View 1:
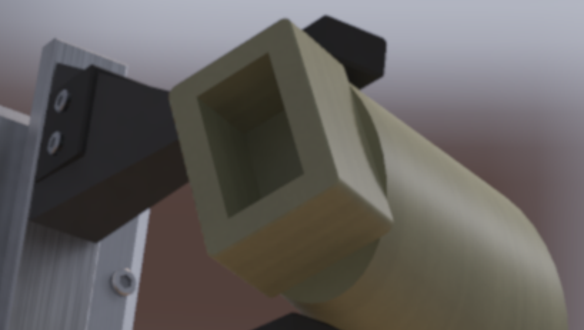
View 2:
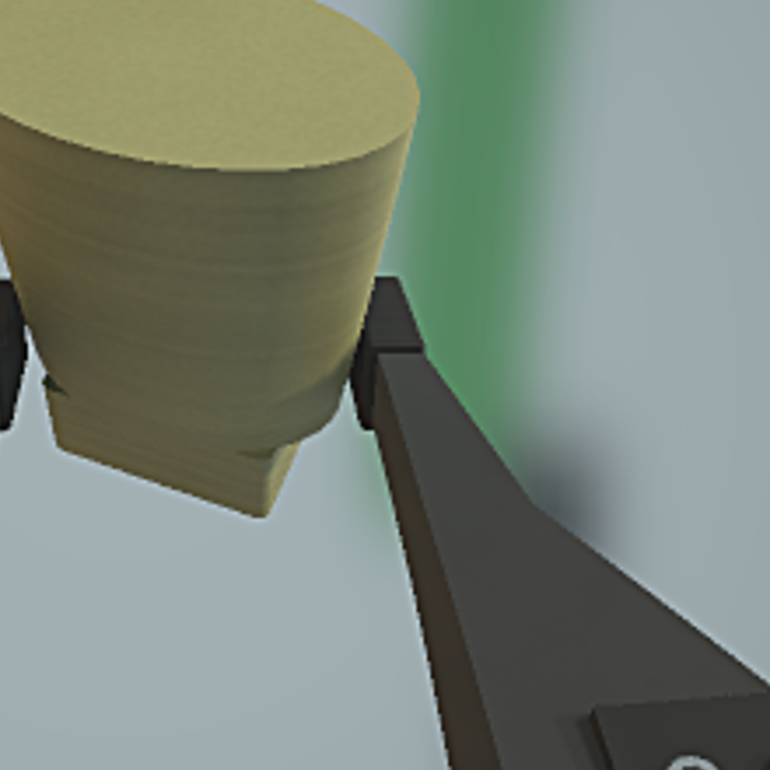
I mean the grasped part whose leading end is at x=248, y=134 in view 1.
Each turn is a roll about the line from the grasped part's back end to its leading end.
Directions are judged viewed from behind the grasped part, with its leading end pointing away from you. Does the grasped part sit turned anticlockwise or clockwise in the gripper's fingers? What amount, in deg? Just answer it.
23.2° clockwise
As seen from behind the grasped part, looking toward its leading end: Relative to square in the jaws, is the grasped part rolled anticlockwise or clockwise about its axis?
clockwise
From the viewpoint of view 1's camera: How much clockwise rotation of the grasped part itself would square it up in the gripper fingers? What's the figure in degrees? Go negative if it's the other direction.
23.2
